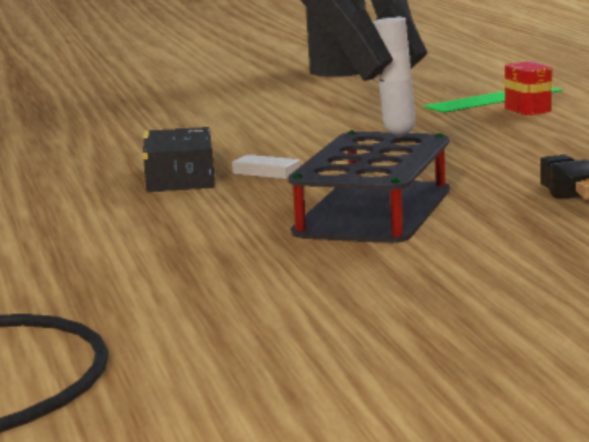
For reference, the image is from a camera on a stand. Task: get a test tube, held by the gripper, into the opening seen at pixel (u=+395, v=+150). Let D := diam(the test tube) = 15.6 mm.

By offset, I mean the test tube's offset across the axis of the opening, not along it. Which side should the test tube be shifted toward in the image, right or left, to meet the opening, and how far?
Left, 3 mm
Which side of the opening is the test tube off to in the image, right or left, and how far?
Right, 3 mm
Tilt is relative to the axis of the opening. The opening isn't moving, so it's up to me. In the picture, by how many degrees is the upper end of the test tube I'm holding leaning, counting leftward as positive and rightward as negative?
5°
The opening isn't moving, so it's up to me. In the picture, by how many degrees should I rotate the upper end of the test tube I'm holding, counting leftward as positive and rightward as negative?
-5°
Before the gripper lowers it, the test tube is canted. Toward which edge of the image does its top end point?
Left
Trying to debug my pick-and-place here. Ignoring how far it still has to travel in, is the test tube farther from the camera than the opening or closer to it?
Farther
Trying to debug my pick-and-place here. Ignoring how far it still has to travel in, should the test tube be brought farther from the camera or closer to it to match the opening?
Closer
